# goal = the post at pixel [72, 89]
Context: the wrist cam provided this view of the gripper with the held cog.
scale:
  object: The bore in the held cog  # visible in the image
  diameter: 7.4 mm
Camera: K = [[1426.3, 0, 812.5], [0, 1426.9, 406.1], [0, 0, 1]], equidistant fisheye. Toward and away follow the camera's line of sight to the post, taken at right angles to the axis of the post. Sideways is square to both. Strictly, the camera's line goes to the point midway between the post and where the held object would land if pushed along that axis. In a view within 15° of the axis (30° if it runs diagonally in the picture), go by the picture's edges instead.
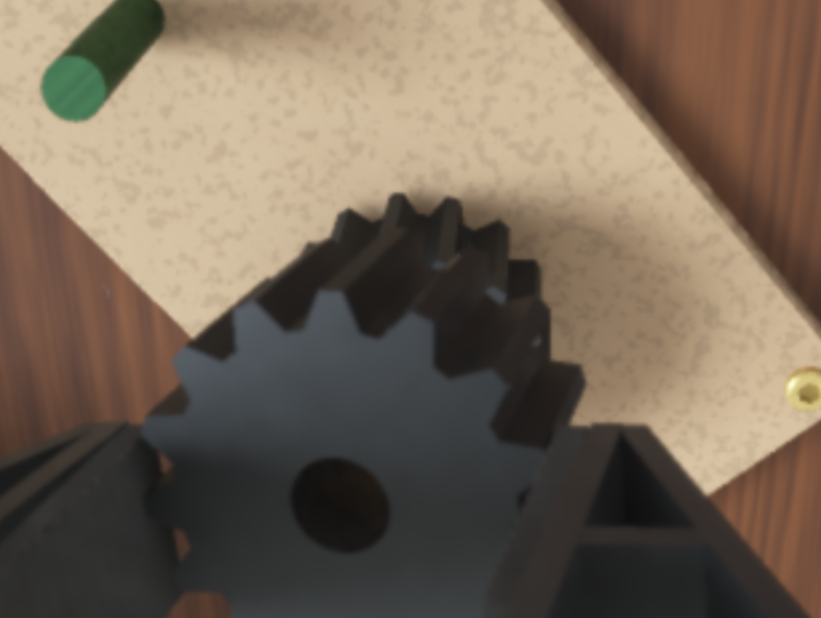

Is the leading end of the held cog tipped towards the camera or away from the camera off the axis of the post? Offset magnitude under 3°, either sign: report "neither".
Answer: Away

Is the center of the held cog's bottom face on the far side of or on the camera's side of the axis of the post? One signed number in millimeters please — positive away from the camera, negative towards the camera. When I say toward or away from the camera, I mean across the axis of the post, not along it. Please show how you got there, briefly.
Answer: Leading end at [401, 416], post at [72, 89]
Gap along the axis ≈ 26.5 mm
Pushed straight on, it lands at [424, 271]
Its miss has a component of 9.6 px away from the camera
Scale that way ≈ 9.69 px/mm
Offset = 9.6 / 9.69 = 1.0 mm
Answer: +1.0

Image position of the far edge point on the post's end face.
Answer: [60, 119]

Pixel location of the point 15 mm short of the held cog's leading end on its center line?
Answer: [346, 495]

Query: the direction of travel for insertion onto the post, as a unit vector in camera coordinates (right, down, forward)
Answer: [-0.16, -0.52, 0.84]
